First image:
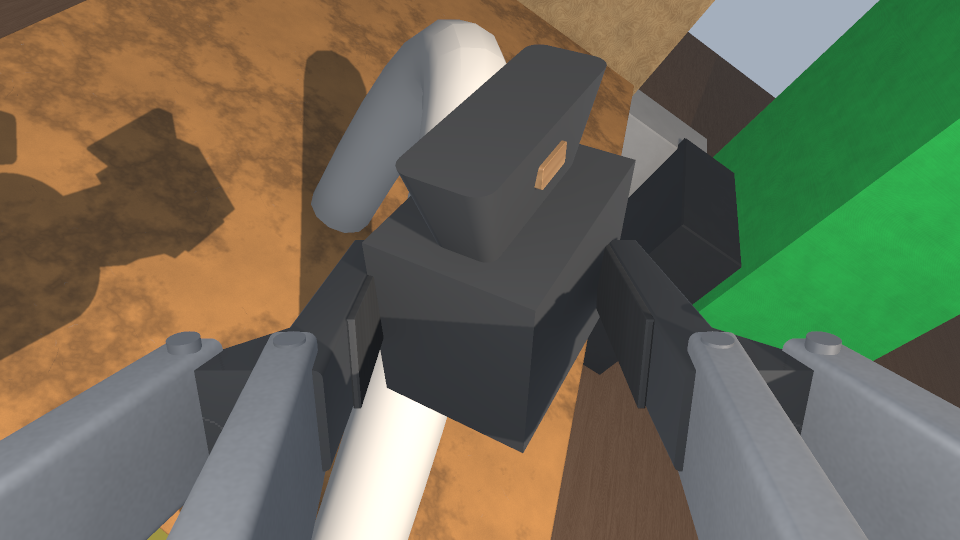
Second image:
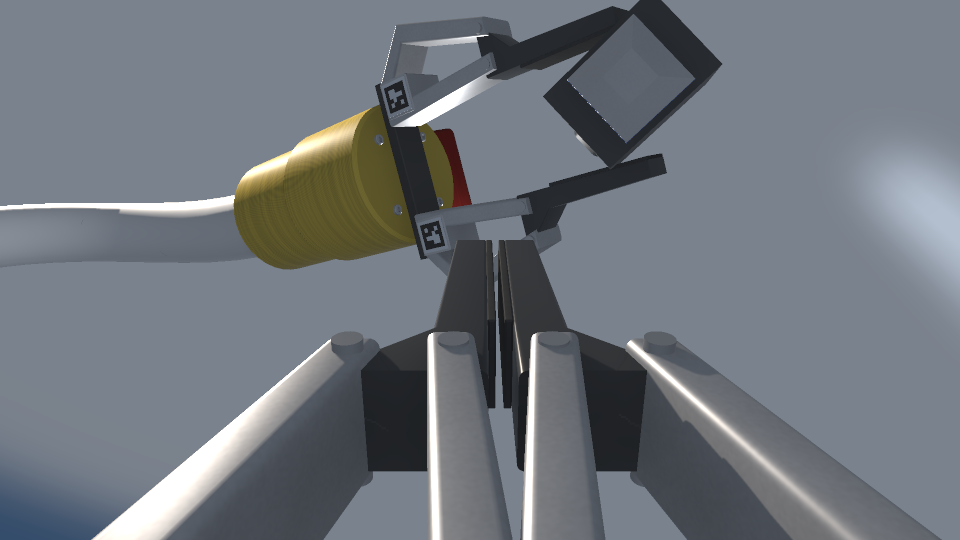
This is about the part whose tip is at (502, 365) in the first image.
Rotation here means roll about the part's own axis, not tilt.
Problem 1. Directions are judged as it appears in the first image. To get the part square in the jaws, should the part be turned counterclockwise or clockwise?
counterclockwise
